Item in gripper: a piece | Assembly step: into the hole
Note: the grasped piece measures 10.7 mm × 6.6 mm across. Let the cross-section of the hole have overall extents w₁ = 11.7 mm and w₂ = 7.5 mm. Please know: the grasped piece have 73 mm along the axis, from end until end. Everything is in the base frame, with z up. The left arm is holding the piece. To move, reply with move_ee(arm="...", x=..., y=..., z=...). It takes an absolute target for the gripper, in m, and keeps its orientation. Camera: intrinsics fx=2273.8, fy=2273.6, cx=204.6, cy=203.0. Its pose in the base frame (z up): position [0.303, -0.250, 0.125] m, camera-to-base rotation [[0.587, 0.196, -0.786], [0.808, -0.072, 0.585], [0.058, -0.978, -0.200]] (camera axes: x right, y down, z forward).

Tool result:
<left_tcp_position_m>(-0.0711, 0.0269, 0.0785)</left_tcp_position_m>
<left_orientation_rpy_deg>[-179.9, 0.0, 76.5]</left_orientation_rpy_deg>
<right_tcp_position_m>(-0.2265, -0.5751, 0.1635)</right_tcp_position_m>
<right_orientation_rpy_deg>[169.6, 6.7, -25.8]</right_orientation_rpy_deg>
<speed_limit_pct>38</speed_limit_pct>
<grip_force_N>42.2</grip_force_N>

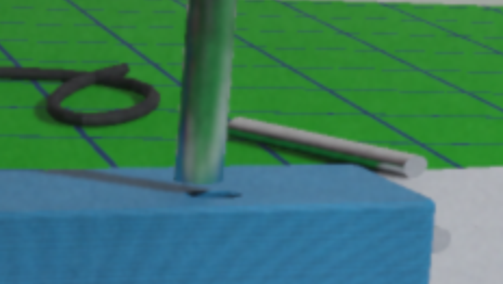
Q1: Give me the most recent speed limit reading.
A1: 38%
